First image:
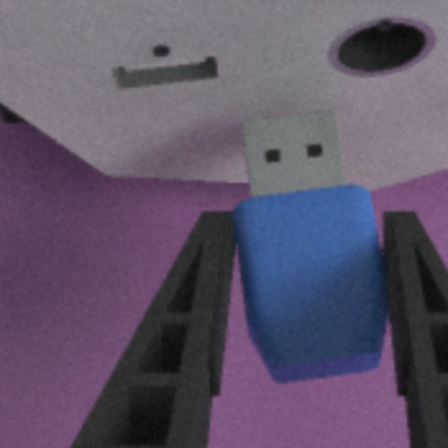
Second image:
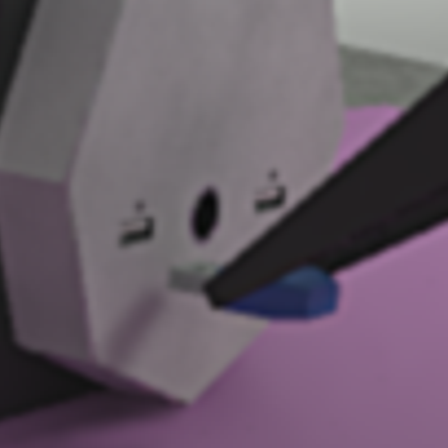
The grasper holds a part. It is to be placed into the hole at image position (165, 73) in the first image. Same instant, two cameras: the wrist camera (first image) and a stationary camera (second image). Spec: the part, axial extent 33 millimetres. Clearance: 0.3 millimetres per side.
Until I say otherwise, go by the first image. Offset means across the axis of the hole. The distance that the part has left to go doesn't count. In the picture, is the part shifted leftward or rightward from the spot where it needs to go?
It's shifted rightward.
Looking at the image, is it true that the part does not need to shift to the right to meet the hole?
Yes
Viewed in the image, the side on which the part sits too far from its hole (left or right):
Right
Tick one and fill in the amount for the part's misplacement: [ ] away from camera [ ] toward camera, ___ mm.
Away from camera, 10.5 mm
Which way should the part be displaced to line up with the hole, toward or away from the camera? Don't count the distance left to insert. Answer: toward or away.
toward
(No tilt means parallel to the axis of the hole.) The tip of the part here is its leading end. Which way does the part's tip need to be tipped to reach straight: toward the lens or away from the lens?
Toward the lens, by 2.0°.
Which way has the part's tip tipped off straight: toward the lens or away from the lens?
Away from the lens, by 2.0°.
